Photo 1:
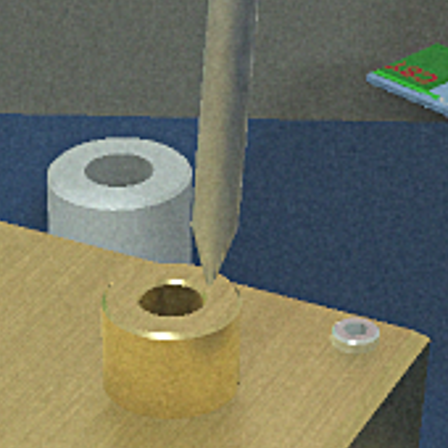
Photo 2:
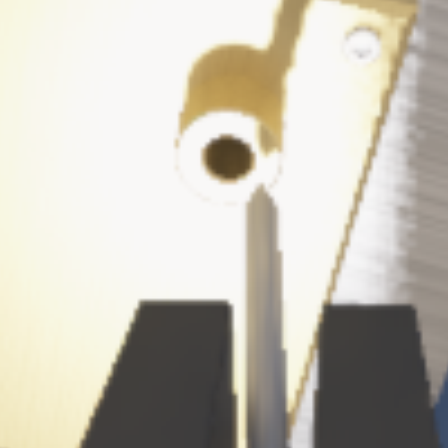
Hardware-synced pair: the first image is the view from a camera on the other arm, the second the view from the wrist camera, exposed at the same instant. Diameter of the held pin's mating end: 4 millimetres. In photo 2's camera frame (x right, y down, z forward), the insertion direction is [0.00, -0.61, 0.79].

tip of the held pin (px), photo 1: (209, 283)
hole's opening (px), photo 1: (171, 297)
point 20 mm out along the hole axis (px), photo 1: (173, 96)
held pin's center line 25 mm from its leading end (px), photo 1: (232, 21)
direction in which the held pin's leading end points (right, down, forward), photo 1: [0.01, 0.78, 0.63]
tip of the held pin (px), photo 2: (260, 184)
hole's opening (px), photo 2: (228, 159)
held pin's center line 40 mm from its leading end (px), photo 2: (266, 398)
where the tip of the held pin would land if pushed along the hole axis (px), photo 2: (261, 171)
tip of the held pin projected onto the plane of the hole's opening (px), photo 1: (209, 312)
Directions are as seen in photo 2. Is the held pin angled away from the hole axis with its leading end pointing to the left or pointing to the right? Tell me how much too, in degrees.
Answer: left, 3 degrees
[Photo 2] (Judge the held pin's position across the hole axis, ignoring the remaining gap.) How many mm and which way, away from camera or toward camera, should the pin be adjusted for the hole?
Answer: 1.1 mm toward the camera.
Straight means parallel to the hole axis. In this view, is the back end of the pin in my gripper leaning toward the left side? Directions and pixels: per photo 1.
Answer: No
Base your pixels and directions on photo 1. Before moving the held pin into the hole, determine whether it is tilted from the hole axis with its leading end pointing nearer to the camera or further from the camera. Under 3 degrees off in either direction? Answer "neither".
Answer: neither
